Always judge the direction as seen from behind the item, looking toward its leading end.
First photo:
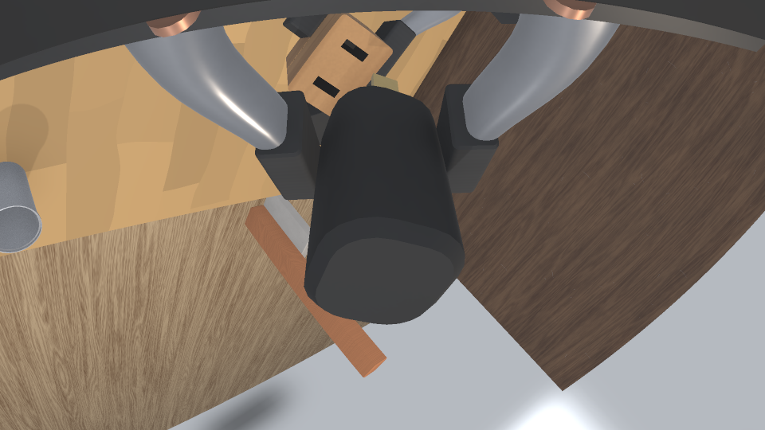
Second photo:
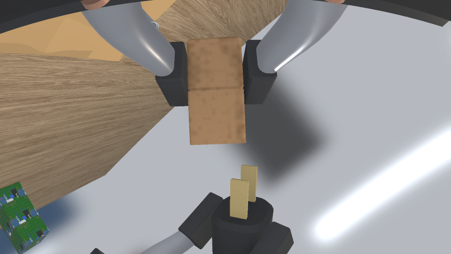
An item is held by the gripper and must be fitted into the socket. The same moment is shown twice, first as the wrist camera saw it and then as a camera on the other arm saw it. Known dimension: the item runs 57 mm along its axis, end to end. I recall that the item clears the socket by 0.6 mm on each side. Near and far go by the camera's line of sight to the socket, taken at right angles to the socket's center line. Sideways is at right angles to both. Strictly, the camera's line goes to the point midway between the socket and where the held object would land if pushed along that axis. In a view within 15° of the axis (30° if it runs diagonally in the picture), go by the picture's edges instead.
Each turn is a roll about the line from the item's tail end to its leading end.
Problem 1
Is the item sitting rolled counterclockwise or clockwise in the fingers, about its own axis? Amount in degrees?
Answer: Clockwise, 23 degrees
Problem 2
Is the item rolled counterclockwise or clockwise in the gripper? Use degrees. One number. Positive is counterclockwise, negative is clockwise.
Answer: -23
